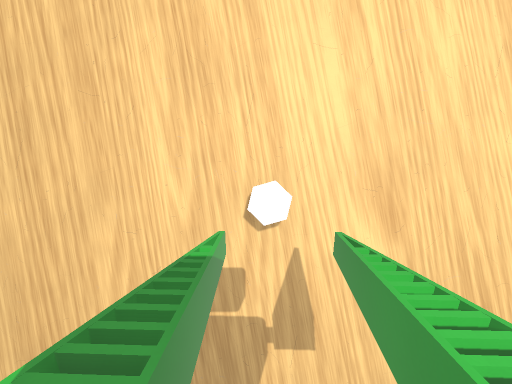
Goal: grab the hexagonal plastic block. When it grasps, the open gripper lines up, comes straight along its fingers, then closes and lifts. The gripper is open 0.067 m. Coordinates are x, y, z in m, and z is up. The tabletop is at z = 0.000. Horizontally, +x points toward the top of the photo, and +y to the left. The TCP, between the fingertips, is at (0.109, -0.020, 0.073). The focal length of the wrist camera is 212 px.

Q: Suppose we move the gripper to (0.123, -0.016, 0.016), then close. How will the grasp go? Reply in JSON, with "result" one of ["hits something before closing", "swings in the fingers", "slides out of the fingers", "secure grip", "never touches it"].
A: {"result": "secure grip"}

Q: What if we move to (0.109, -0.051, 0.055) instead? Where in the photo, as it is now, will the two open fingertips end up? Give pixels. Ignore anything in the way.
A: (273, 236) and (369, 237)

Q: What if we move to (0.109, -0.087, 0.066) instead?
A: (330, 240) and (436, 241)

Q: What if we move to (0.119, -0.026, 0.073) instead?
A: (234, 226) and (343, 227)

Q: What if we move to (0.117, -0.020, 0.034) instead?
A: (234, 220) and (317, 221)

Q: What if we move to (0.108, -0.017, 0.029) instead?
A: (231, 231) and (312, 231)

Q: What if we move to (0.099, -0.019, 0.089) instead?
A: (219, 266) and (342, 268)

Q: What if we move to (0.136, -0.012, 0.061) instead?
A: (217, 199) and (315, 199)

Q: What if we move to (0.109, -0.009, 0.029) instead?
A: (221, 230) and (302, 231)
